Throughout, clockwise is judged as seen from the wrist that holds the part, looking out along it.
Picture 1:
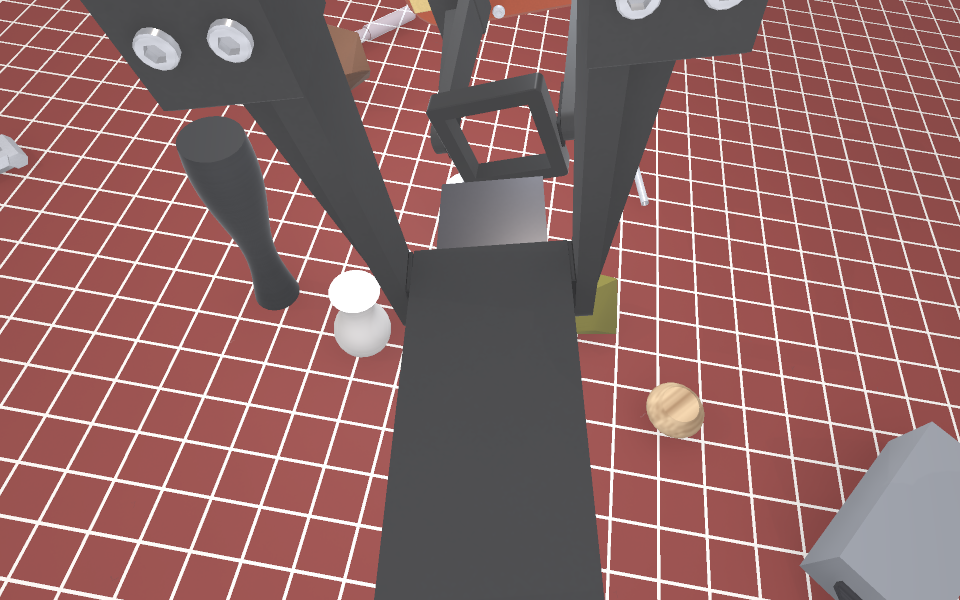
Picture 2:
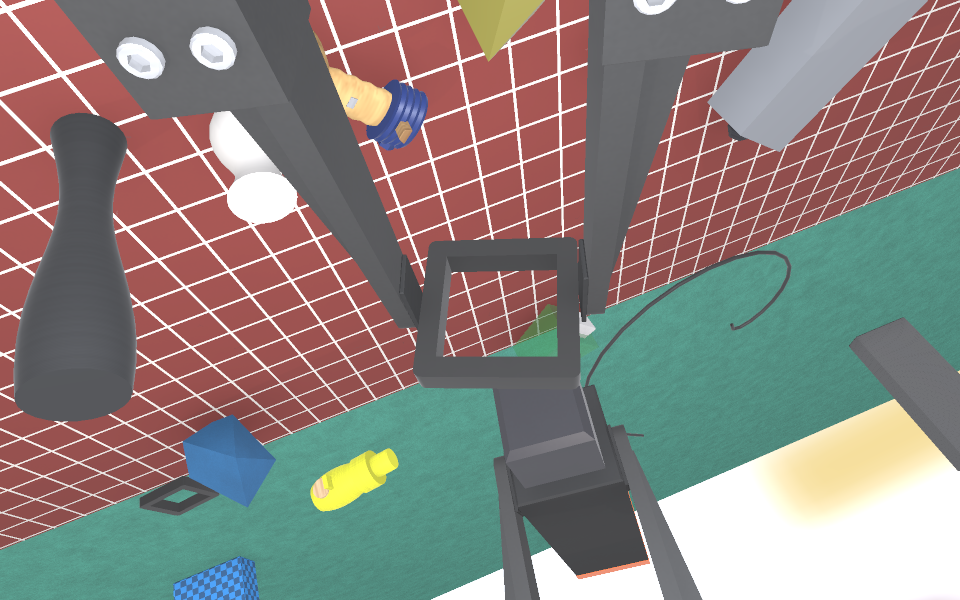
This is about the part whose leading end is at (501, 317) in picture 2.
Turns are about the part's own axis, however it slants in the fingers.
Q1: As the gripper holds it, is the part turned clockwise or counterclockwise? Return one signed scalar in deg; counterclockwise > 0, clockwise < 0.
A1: -4
